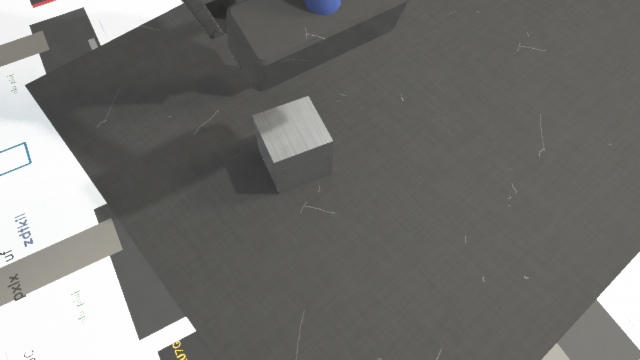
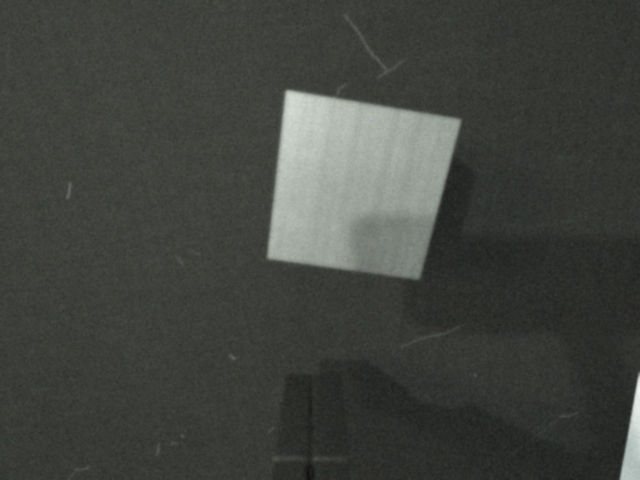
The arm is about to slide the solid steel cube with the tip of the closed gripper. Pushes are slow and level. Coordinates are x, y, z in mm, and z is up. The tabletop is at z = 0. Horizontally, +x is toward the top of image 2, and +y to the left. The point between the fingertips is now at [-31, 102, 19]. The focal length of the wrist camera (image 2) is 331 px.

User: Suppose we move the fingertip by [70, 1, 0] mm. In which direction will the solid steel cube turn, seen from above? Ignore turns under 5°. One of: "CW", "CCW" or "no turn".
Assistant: CW
